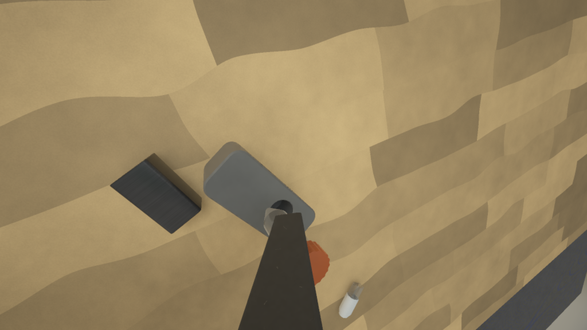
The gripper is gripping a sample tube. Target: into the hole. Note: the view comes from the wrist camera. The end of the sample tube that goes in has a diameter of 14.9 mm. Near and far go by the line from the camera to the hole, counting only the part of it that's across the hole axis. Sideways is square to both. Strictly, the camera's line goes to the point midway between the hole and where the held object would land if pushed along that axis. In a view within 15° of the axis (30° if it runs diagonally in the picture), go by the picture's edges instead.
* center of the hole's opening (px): (281, 212)
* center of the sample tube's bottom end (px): (268, 210)
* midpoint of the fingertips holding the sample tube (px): (293, 237)
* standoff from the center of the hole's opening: 7 mm
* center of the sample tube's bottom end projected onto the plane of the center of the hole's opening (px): (265, 206)
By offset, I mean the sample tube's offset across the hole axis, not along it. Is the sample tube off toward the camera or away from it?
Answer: toward
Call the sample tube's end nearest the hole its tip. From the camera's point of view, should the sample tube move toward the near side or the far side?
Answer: Toward the far side.
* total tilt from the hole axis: 5°
